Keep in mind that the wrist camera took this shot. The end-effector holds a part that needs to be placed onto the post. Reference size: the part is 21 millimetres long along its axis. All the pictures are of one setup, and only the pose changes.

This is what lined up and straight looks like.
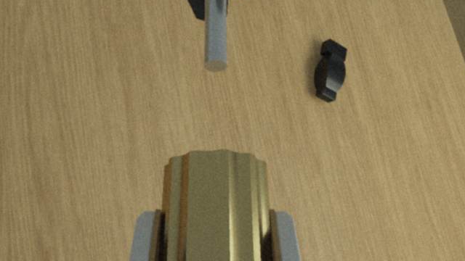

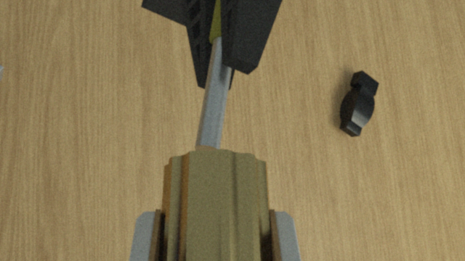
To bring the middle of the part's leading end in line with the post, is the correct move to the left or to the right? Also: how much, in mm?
2 mm left

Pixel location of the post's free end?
(207, 149)

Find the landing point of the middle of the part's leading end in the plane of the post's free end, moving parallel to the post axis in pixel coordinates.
(218, 146)

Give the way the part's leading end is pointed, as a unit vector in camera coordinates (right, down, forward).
[0.00, -0.84, 0.54]

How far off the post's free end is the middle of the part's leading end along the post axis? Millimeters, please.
4 mm

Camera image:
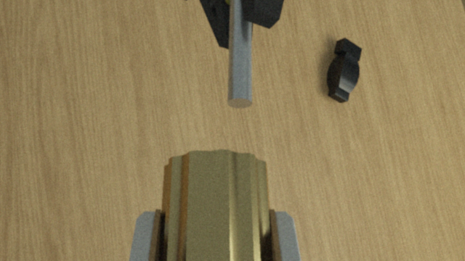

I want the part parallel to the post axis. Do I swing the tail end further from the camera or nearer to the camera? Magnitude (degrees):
2 degrees further

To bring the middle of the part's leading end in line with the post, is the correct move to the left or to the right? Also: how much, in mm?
4 mm right

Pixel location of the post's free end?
(239, 103)

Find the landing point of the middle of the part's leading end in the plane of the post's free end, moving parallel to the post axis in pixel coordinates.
(218, 102)

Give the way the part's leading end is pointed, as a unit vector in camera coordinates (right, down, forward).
[0.00, -0.84, 0.54]

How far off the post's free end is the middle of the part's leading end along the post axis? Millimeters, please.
13 mm

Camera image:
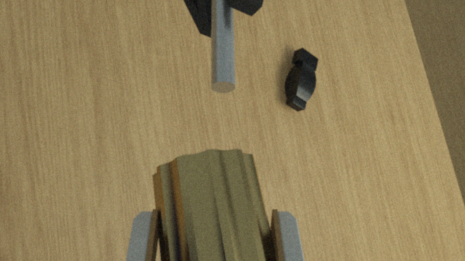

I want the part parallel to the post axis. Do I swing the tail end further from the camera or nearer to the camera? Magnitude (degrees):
1 degree nearer

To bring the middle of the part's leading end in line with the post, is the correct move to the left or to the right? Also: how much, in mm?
4 mm right

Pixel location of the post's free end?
(223, 87)

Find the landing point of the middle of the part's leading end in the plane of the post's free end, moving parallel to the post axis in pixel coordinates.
(204, 91)

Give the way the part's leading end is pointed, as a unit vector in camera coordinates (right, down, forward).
[-0.17, -0.84, 0.52]

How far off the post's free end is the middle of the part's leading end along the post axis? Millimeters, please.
16 mm

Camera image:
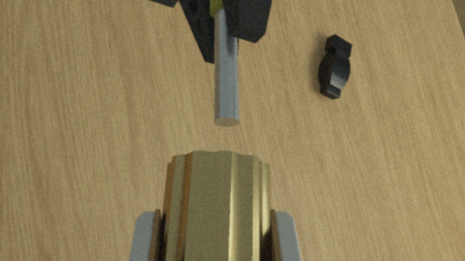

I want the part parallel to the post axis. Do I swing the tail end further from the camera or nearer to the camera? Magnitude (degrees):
1 degree further

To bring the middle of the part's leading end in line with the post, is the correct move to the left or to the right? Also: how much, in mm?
2 mm right

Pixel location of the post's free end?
(226, 122)

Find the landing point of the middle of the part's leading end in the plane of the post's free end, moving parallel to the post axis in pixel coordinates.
(218, 122)

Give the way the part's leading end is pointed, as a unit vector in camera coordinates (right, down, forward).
[0.05, -0.85, 0.52]

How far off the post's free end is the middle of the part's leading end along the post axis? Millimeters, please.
9 mm

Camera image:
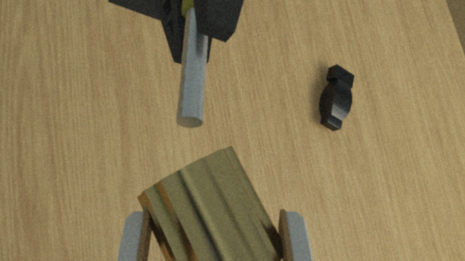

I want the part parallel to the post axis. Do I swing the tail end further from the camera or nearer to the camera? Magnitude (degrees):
14 degrees nearer

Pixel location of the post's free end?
(189, 122)

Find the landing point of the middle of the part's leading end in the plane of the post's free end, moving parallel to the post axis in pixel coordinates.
(188, 131)

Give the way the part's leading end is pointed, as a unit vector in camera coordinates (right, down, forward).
[-0.47, -0.84, 0.28]

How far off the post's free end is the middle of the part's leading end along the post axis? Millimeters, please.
8 mm

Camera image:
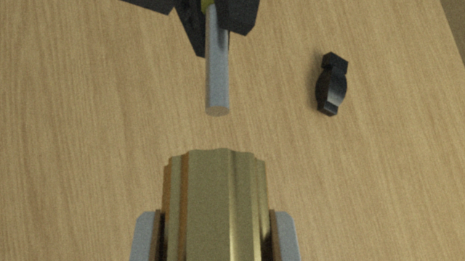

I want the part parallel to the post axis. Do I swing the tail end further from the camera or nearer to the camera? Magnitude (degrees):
1 degree further

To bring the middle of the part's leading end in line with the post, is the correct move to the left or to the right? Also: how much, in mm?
0 mm

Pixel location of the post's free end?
(217, 111)

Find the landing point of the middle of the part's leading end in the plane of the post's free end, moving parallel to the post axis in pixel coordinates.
(214, 113)

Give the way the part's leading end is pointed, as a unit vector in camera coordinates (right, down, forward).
[-0.01, -0.82, 0.57]

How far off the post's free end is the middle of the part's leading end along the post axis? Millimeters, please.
11 mm

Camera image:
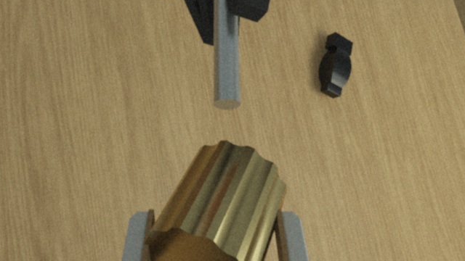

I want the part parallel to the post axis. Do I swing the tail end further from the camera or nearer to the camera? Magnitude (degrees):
28 degrees further

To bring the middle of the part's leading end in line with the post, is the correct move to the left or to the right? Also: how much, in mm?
2 mm left

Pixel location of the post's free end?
(227, 104)

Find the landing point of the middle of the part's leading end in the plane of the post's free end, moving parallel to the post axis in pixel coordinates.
(236, 125)

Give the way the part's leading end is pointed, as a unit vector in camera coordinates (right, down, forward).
[0.37, -0.49, 0.79]

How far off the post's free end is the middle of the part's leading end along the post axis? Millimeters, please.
11 mm
